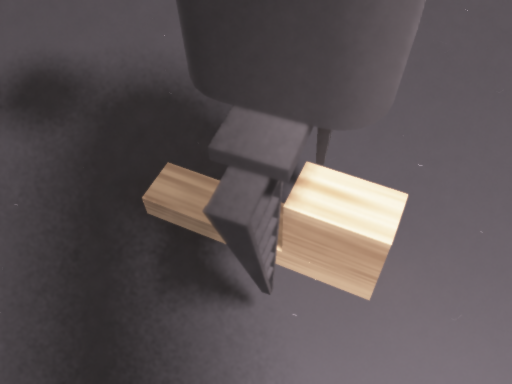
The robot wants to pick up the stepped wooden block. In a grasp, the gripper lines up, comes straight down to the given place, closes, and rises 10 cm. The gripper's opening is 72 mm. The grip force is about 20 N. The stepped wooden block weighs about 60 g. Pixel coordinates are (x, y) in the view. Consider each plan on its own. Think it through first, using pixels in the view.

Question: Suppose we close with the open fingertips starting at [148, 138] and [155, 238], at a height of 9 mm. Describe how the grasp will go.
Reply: Way in: clear.
The fingers overlap it by 6 mm from their tips.
They meet a corner or a slope.
That's too steep for friction to hold.
Answer: It slips out as the fingers close.

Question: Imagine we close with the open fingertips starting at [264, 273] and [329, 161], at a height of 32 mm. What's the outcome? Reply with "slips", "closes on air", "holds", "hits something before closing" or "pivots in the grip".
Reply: Way in: clear.
The fingers overlap it by 22 mm from their tips.
Width at the pads: 26 mm
Once gripped, the pads press on it head-on.
Weight: about 60 g
Center of mass: [297, 225], 4 mm horizontally from the middle of where it's gripped
The pads can hold that.
Answer: holds

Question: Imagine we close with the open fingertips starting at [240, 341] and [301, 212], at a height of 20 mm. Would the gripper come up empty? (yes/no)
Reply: Way in: a finger hits the stepped wooden block at [302, 170].
Answer: yes

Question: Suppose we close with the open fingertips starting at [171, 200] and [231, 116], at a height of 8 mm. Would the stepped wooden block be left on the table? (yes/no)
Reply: Way in: a finger hits the stepped wooden block at [172, 194].
Answer: yes

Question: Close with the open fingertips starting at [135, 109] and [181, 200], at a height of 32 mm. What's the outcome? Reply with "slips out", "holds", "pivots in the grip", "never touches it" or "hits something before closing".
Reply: Way in: clear.
Between the pads: nothing. They close 17 mm short of it.
Answer: never touches it

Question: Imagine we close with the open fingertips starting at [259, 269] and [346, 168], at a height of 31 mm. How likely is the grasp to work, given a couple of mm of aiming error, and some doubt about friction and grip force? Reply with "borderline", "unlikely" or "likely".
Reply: Way in: clear.
The fingers overlap it by 23 mm from their tips.
Width at the pads: 28 mm
Once gripped, the pads press on it about 10° from head-on.
Weight: about 60 g
Center of mass: [297, 225], 3 mm horizontally from the middle of where it's gripped
The pads can hold that.
Answer: likely
